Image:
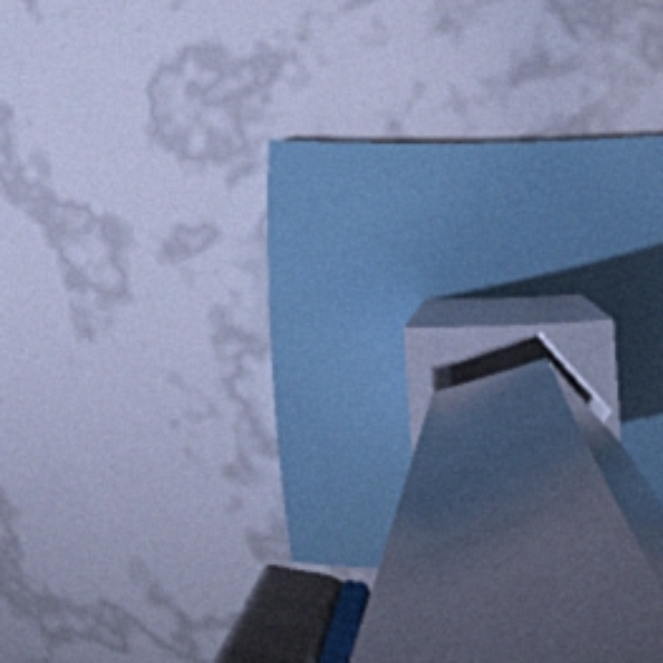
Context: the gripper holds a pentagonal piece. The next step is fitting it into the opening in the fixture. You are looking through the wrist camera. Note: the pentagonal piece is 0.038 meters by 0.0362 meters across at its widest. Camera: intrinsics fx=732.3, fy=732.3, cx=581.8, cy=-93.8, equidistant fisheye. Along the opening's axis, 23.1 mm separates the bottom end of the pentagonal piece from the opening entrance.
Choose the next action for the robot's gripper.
It's lined up and straight, so slide it straight in.
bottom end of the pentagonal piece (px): (518, 446)
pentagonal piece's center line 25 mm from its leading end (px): (525, 489)
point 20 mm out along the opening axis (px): (518, 442)
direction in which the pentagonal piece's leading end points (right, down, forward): [-0.13, 0.41, 0.90]
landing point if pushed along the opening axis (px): (513, 417)
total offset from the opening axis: 0 mm
